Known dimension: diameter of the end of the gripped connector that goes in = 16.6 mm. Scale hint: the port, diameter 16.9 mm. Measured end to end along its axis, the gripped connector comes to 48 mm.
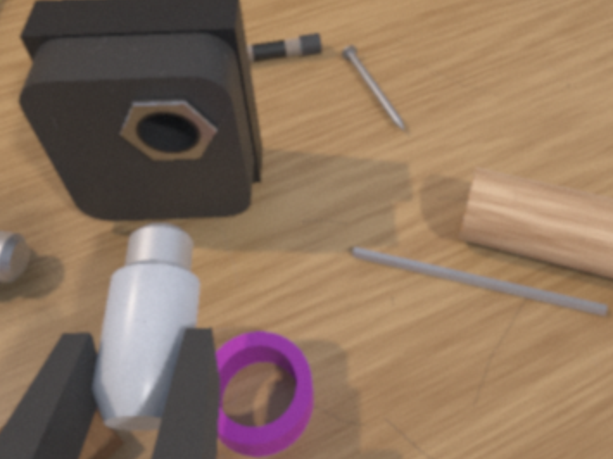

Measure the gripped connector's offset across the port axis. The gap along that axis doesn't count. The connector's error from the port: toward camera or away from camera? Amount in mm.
Away from camera, 1.3 mm.
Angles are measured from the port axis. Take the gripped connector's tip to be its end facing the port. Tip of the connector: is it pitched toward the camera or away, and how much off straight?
Toward, 4°
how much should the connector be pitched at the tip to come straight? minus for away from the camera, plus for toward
-4°
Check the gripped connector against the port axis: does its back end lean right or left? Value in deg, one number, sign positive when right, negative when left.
1
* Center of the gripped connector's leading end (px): (162, 233)
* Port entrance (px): (168, 133)
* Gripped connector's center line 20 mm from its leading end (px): (153, 305)
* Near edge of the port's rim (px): (171, 114)
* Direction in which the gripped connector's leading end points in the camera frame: [-0.04, -0.80, 0.59]
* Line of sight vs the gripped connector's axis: 62°
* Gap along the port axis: 34.1 mm
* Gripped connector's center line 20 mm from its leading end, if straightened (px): (151, 302)
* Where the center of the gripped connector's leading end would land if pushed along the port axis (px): (178, 137)
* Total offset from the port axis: 3.3 mm
